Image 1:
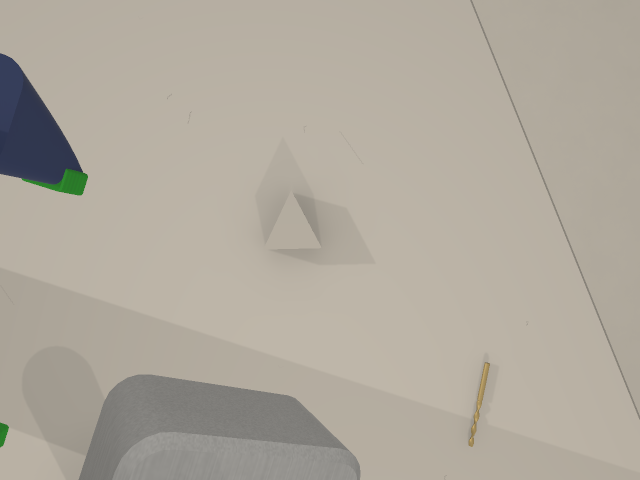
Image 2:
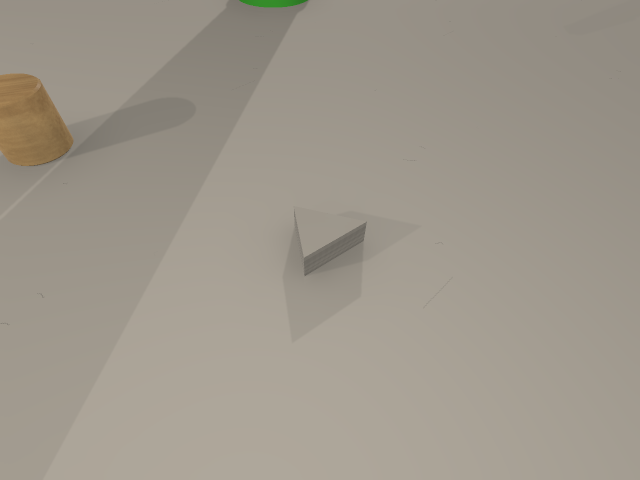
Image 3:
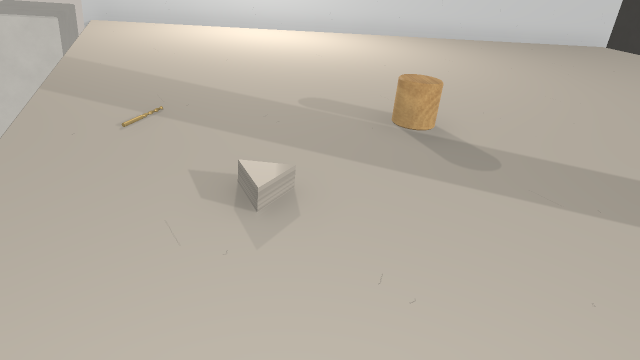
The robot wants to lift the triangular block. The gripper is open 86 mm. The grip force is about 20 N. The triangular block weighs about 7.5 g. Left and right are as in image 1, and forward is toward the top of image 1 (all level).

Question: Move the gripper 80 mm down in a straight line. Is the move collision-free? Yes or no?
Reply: Yes
